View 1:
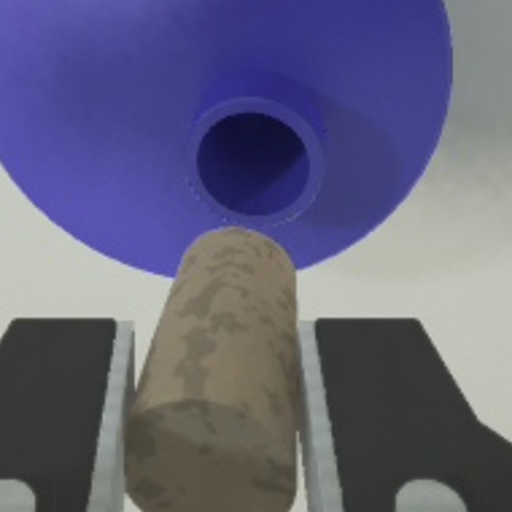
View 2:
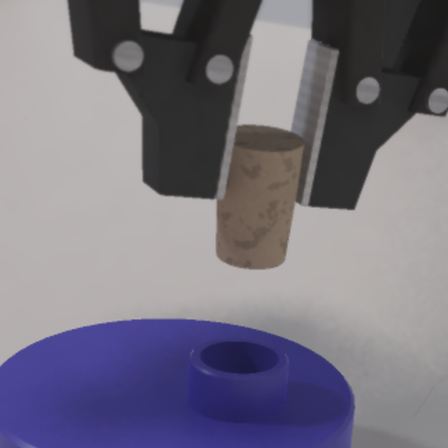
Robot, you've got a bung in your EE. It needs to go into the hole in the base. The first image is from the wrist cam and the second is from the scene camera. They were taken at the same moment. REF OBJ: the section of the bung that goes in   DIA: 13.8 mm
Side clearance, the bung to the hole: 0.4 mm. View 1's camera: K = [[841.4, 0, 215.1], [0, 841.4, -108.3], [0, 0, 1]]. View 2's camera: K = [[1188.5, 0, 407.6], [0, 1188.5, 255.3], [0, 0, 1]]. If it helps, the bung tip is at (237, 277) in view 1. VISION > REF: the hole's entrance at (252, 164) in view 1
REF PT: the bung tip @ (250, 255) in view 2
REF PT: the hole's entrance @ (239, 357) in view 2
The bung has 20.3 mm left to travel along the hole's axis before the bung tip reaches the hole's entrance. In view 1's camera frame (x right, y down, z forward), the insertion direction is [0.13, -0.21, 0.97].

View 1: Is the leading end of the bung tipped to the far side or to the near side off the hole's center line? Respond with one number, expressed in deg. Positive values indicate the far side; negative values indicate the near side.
-4
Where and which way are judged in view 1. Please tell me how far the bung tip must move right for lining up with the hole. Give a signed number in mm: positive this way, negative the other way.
-0.4
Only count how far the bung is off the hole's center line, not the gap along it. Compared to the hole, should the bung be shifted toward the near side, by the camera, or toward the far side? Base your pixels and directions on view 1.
Toward the near side, 1.2 mm.
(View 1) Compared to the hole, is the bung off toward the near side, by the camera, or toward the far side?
Toward the far side, 1.2 mm.
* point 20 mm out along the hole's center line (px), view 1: (235, 264)
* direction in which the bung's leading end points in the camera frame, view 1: [0.14, -0.27, 0.95]
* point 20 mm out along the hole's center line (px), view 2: (246, 254)
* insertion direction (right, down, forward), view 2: [-0.11, 0.94, 0.32]
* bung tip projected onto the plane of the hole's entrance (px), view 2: (243, 359)
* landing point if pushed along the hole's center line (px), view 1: (254, 173)
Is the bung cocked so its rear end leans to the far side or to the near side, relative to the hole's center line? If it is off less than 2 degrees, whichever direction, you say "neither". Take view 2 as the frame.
near side
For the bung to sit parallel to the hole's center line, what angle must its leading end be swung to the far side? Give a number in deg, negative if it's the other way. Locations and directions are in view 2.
-4
